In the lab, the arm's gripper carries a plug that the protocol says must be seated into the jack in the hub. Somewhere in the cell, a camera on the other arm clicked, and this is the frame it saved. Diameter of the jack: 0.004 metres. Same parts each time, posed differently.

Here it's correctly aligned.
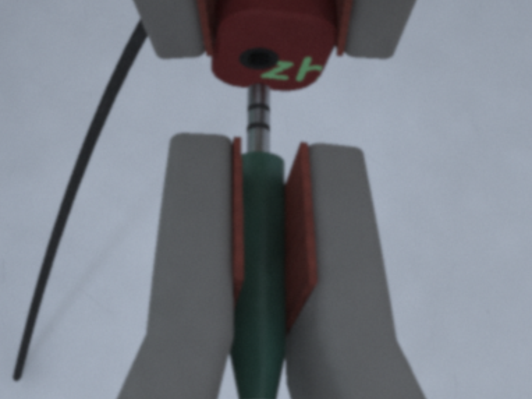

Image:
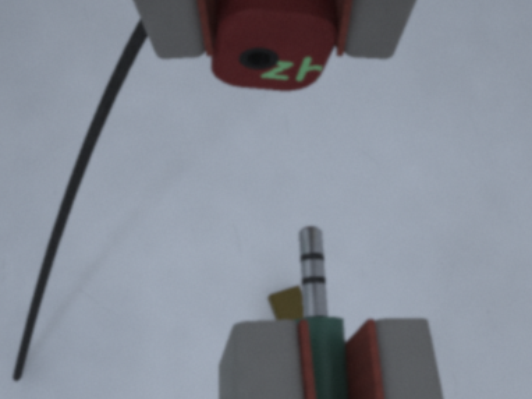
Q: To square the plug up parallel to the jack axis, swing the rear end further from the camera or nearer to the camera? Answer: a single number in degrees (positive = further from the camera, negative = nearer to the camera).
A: -4
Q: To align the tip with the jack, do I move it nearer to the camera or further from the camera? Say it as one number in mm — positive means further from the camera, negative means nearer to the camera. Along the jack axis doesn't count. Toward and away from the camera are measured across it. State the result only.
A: -2
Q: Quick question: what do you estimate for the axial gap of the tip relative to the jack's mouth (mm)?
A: 30 mm

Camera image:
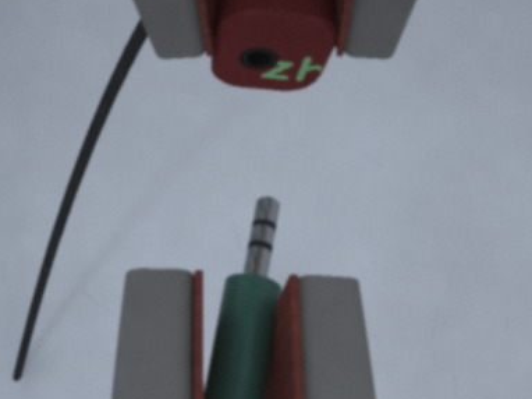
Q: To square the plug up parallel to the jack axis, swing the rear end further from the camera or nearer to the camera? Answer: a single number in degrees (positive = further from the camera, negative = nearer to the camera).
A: 8
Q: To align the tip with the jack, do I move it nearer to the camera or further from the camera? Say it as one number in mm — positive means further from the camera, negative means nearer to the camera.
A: 0
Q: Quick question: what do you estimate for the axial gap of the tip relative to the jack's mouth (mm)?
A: 26 mm

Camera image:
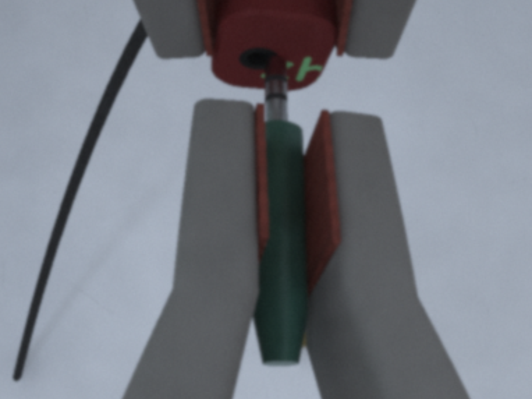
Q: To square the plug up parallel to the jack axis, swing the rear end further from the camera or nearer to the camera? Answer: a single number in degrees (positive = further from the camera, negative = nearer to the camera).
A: -1
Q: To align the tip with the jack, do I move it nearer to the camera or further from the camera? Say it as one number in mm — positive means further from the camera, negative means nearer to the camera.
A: 0
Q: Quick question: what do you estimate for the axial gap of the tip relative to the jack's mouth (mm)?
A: 0 mm

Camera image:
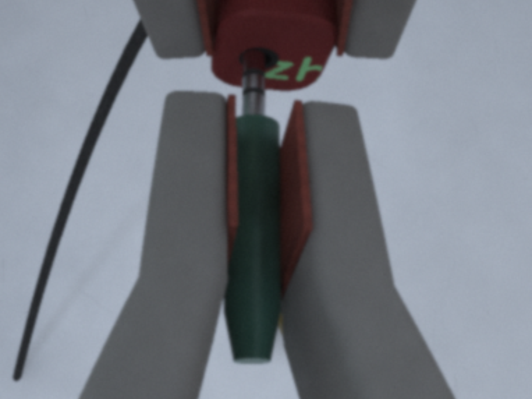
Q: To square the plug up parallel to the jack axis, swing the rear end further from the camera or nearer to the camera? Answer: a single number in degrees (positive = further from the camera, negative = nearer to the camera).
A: 0
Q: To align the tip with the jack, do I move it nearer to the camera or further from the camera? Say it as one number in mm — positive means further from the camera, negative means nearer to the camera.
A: 2
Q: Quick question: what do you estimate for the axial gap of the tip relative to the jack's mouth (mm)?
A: 0 mm

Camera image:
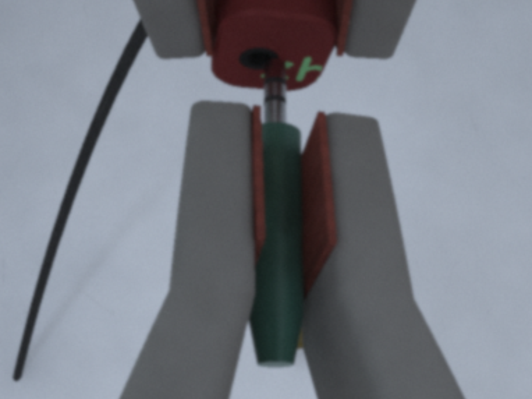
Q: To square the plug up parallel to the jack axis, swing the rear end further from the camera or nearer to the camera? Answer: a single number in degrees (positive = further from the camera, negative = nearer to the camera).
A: 0
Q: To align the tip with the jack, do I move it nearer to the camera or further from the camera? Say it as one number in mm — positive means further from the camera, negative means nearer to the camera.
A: 0
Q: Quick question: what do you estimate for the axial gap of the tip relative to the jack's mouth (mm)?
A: 0 mm

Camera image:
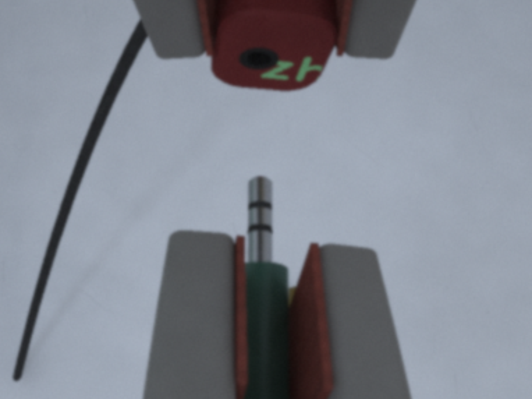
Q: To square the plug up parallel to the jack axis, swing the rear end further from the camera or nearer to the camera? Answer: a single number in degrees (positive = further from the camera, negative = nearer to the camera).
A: 0
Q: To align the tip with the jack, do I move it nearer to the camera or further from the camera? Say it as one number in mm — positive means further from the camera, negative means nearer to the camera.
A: 2
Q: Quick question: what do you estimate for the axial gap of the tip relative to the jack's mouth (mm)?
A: 23 mm
